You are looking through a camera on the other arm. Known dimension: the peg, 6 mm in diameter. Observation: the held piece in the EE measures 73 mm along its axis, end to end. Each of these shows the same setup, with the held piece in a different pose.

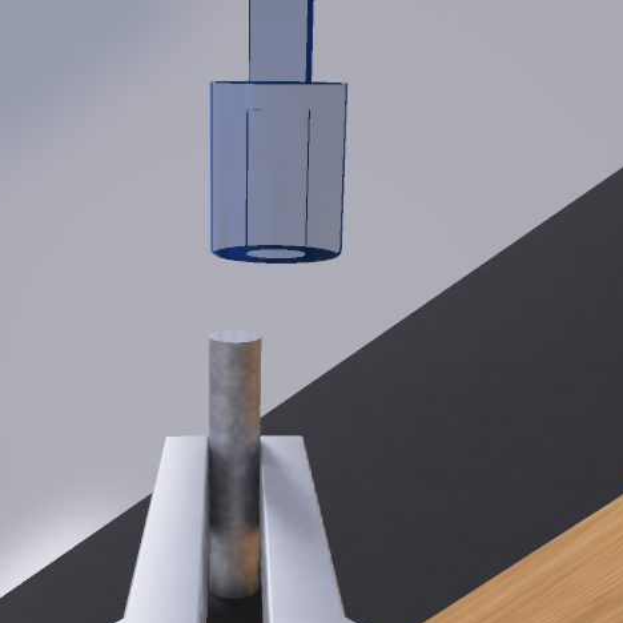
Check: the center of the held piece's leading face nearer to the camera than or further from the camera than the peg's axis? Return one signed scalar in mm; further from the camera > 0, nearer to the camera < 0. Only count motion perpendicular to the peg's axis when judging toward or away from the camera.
-4

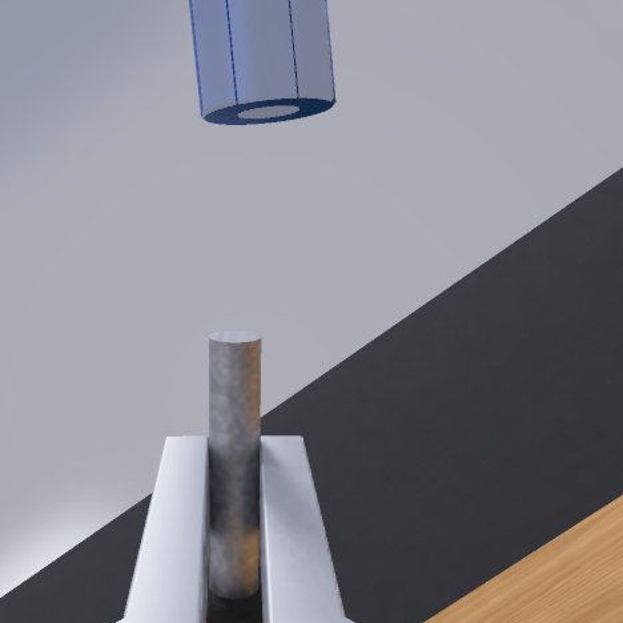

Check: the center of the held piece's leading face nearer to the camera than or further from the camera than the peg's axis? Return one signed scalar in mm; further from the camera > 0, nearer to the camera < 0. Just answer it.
-4

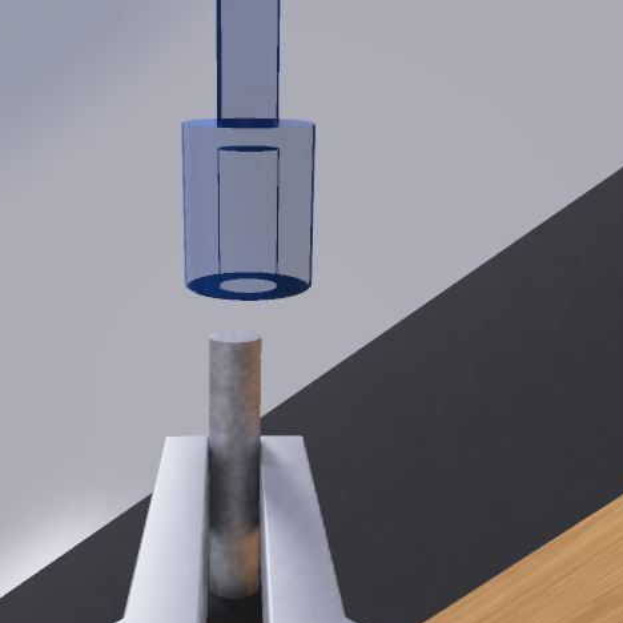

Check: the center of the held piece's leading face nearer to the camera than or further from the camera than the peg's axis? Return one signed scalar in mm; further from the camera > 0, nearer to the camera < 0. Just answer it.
-2

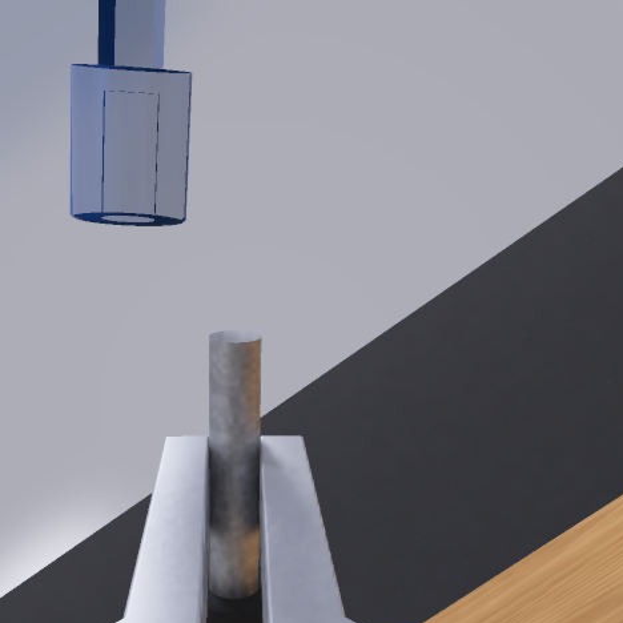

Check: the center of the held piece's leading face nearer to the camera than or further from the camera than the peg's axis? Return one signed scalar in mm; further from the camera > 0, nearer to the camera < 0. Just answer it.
12
